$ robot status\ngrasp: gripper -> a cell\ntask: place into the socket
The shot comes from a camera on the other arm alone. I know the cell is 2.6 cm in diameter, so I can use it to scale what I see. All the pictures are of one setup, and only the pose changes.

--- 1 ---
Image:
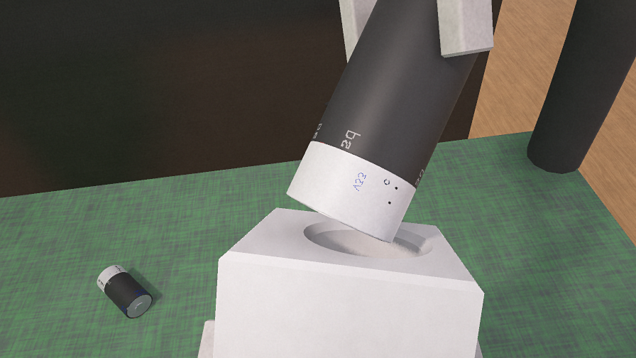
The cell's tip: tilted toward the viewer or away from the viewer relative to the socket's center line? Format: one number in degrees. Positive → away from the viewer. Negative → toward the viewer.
-12
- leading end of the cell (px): [337, 218]
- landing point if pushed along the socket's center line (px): [335, 239]

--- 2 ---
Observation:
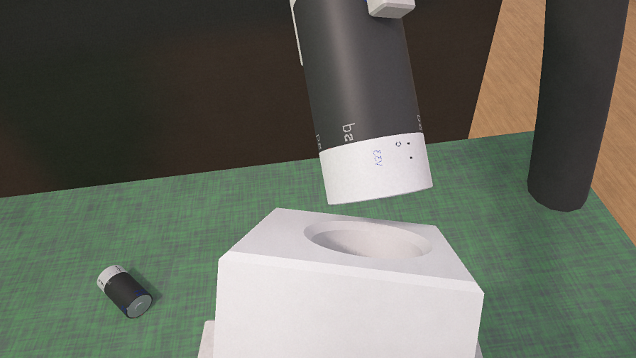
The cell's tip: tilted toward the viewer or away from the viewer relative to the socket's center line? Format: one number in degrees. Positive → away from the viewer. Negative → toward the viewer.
-6
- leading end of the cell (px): [379, 196]
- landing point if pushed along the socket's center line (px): [375, 232]

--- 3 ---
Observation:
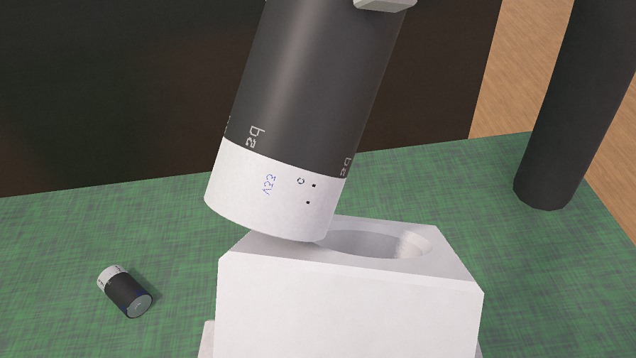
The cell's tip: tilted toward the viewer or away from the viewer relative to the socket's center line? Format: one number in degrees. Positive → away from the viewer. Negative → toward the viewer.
-1
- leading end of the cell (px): [265, 216]
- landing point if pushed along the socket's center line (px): [263, 243]

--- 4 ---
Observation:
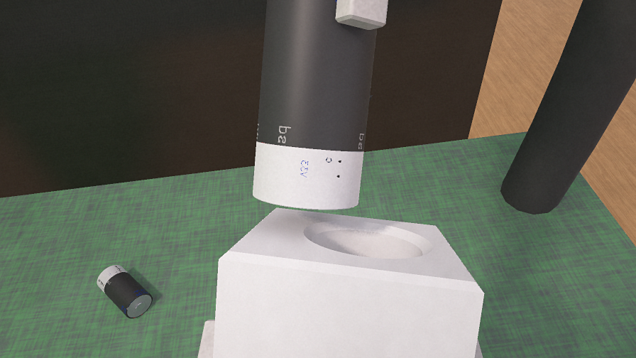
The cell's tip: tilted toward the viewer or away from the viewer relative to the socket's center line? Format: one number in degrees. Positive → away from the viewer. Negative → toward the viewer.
-1
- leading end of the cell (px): [305, 199]
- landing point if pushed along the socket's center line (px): [303, 226]

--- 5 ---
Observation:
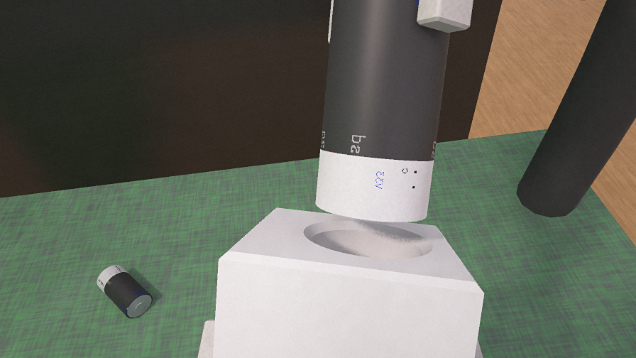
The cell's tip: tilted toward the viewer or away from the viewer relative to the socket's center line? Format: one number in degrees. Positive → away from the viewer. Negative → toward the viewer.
0
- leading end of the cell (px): [369, 209]
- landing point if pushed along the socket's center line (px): [367, 236]

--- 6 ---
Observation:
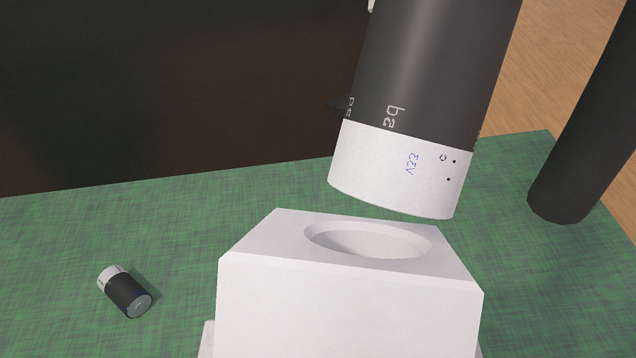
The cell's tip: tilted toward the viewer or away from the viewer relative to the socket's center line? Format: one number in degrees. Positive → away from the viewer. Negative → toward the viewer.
0
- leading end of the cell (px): [388, 197]
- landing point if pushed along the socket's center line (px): [381, 254]
